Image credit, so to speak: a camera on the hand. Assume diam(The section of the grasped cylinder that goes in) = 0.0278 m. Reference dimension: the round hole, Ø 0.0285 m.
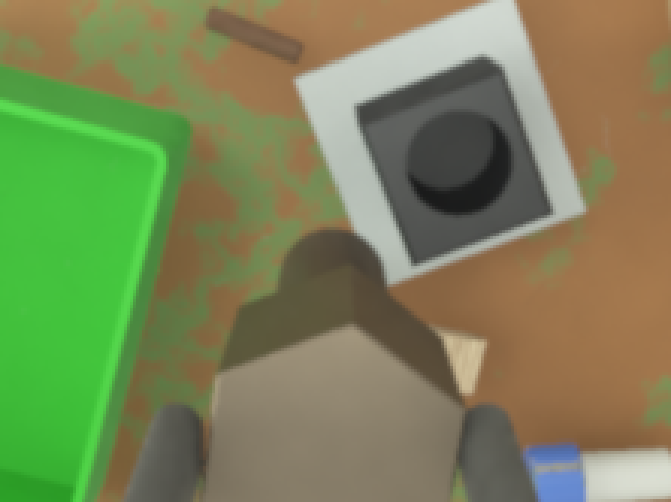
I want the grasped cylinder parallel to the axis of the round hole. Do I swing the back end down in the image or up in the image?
down
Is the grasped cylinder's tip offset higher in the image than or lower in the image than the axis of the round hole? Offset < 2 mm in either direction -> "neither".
lower
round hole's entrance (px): [459, 163]
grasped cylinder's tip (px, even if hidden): [332, 278]
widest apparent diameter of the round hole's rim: 108 px
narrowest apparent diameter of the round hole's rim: 104 px
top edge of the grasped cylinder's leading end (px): [332, 234]
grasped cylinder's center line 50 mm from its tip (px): [332, 329]
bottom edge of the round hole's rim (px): [457, 215]
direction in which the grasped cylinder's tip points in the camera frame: [0.00, -0.21, 0.98]
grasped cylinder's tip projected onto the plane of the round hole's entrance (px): [332, 269]
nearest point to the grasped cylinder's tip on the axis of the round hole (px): [463, 169]
